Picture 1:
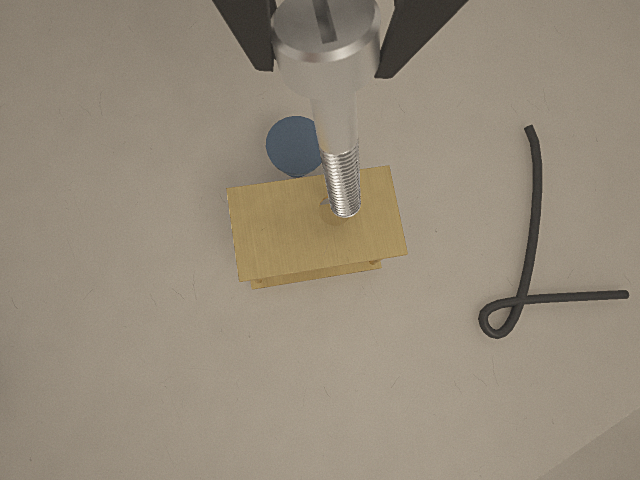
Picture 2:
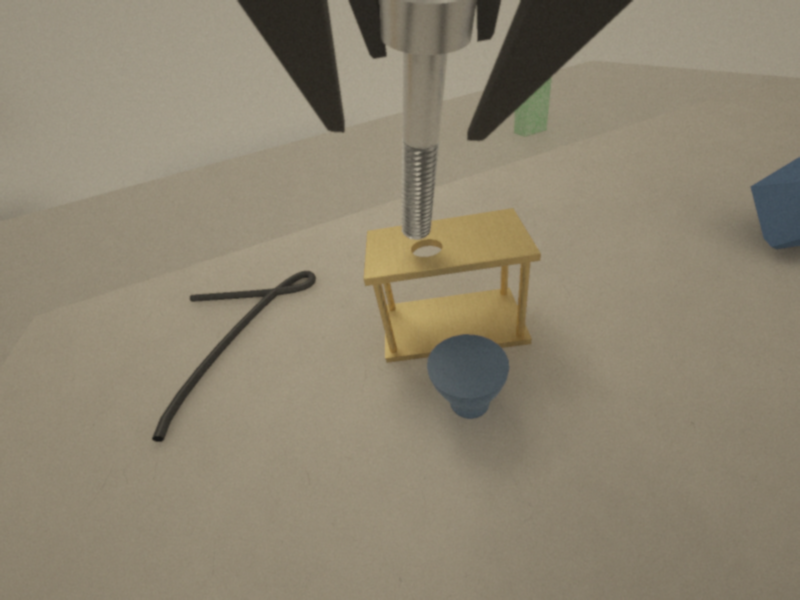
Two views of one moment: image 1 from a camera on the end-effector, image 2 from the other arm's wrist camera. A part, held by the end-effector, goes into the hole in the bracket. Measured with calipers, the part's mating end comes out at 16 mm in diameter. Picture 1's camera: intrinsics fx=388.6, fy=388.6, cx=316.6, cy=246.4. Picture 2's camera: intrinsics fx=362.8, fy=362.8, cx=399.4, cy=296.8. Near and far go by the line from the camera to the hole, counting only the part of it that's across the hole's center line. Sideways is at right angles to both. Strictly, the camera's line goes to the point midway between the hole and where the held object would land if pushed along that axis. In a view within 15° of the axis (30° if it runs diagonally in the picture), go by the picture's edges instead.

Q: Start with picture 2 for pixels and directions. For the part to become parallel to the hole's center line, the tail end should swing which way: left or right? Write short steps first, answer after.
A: Leading end at (416, 230)
50 mm back along its center line: (420, 143)
If it were straight, that would be at (402, 132)
The difference has a component of 16.8 px right
At about 2.31 px/mm, that's 16.8 / 2.31 = 7.3 mm
Its tail end leans asin(7.3 / 50) = 8° that way, so its leading end points left
So: left
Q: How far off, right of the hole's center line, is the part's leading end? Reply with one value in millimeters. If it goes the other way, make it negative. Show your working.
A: Leading end at (416, 230), hole at (426, 247)
Gap along the axis ≈ 11.2 mm
Pushed straight in, it lands at (418, 247)
Its miss has a component of 7.7 px left
Scale that way ≈ 1.81 px/mm
Offset = 7.7 / 1.81 = 4.3 mm
So: -4.3
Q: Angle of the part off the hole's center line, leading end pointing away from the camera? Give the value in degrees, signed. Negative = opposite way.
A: 15
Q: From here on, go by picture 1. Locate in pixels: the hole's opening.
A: (334, 209)
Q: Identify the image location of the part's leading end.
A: (345, 204)
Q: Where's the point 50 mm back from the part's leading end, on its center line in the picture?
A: (338, 142)
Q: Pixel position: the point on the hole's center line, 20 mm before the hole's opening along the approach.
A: (339, 199)
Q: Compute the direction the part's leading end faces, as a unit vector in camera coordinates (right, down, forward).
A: [0.12, 0.39, 0.91]
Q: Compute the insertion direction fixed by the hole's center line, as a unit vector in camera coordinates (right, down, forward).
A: [-0.06, 0.17, 0.98]
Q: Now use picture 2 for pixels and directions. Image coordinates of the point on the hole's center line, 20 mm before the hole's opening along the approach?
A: (422, 214)
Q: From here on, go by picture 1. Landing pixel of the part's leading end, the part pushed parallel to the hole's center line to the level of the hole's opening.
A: (342, 210)
